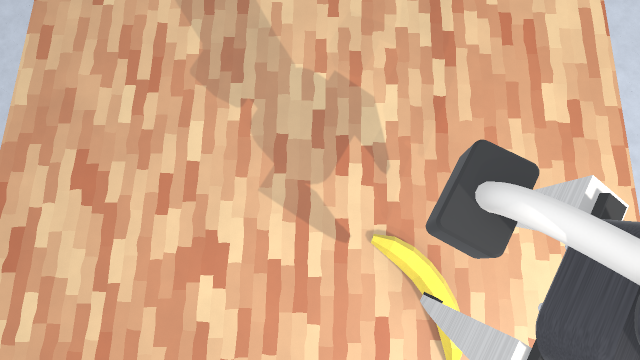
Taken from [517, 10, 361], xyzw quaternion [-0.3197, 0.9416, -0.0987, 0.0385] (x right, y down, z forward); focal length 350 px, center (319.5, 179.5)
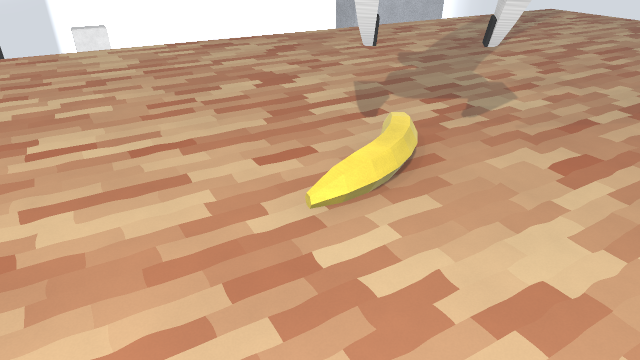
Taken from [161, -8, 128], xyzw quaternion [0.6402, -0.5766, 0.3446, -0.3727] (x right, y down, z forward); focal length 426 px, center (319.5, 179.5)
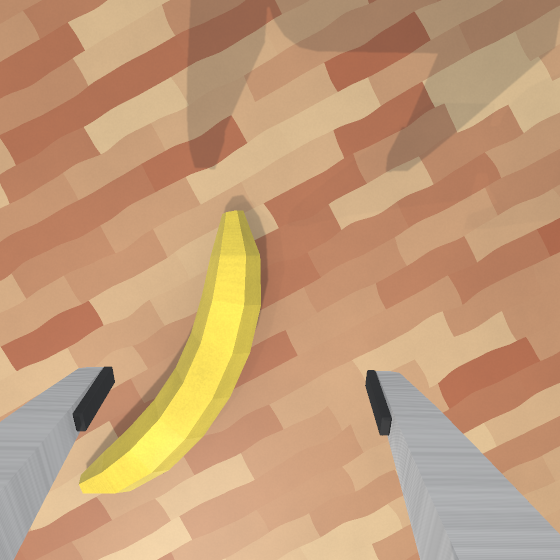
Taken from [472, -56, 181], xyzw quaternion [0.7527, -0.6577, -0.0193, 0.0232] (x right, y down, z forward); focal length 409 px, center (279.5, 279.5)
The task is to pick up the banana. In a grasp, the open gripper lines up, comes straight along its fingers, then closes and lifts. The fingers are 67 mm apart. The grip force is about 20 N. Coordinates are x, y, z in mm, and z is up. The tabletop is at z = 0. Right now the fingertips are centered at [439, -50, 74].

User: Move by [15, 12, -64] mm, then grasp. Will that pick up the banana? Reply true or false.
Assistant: true

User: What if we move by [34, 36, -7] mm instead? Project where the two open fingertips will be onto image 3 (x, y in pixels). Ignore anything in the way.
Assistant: [9, 230] and [250, 234]

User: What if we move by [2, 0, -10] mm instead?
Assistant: [129, 358] and [360, 361]
